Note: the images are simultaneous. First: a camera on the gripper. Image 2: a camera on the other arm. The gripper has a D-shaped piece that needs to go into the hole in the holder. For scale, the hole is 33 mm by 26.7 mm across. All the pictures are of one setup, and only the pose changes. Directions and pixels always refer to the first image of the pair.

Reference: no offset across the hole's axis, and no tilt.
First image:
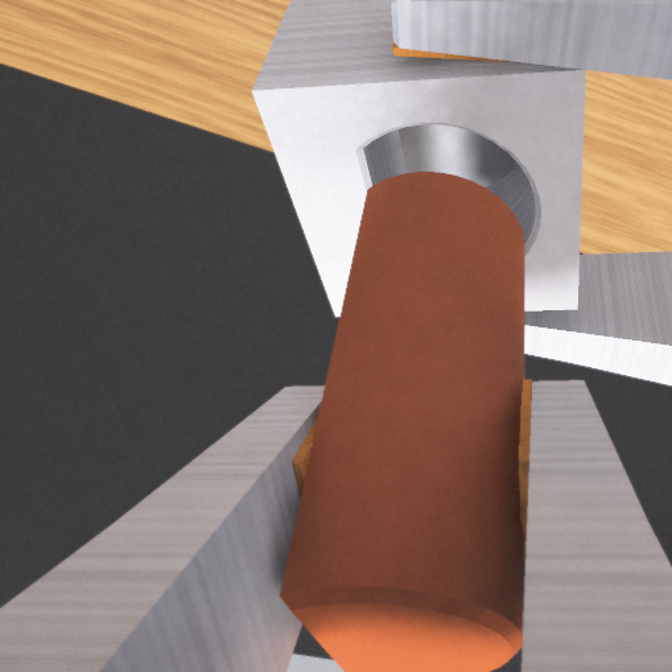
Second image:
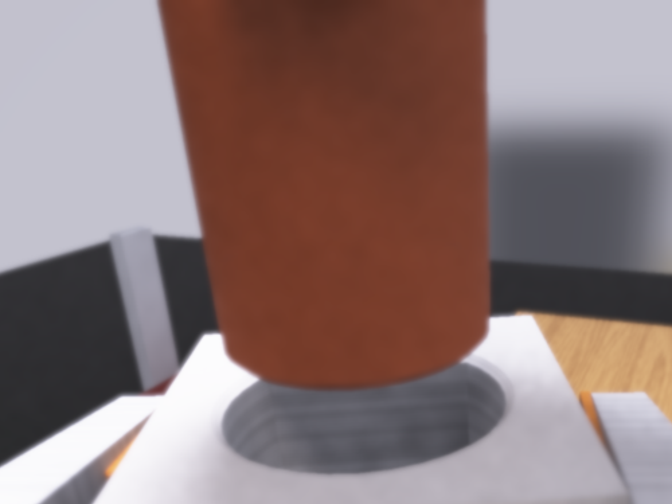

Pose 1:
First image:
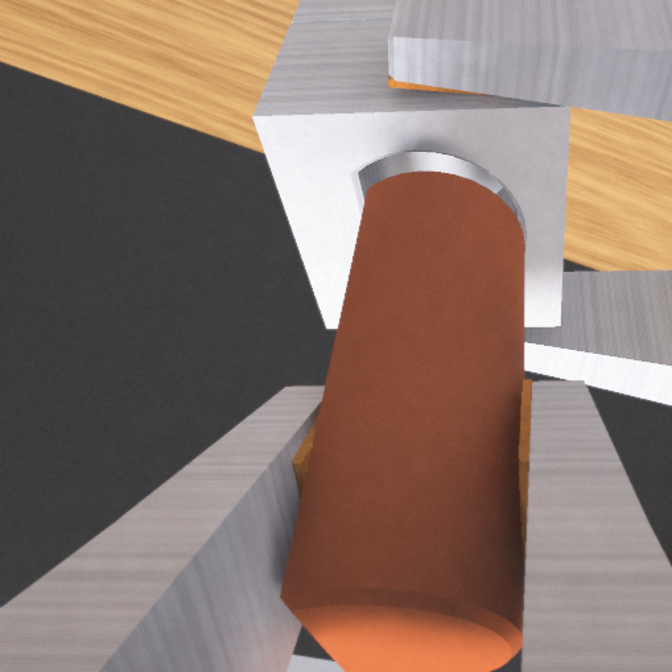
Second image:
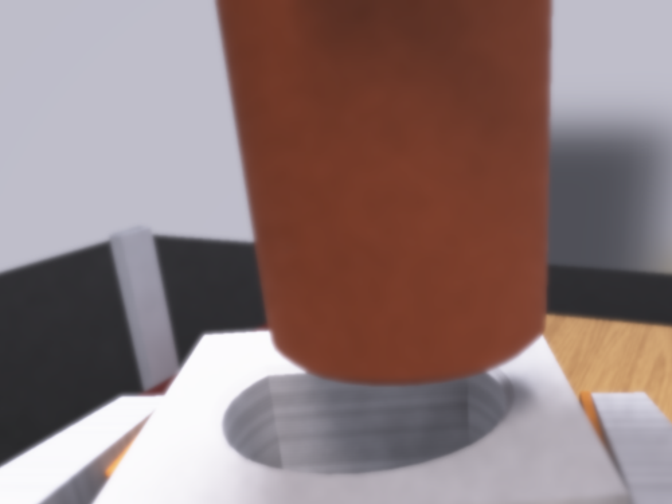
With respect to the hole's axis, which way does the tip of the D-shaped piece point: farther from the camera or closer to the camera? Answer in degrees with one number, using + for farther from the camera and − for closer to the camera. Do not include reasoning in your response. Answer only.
0
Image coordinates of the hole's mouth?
(428, 236)

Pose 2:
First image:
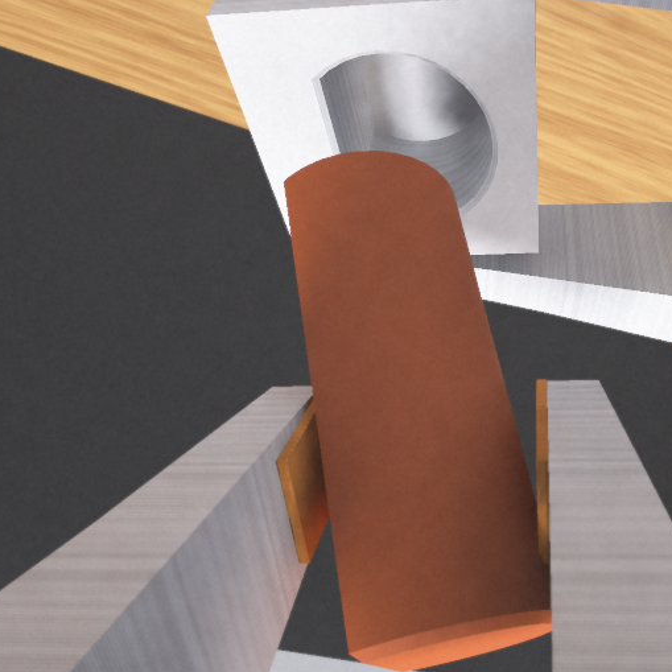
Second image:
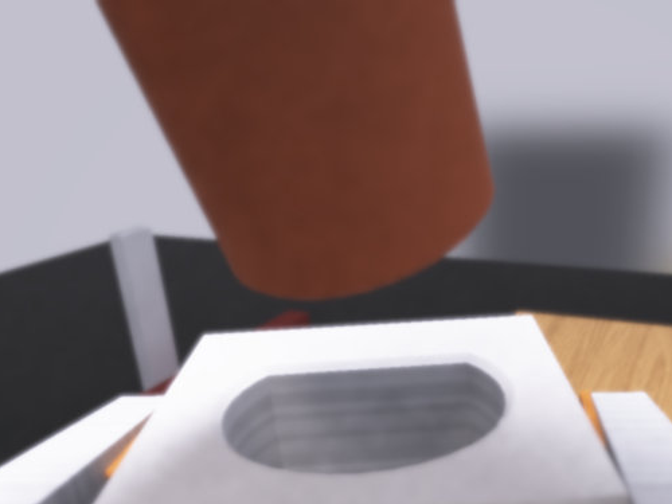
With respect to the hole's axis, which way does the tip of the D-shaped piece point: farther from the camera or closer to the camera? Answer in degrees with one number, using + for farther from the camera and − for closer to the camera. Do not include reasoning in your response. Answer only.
-7
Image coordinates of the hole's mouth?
(396, 151)
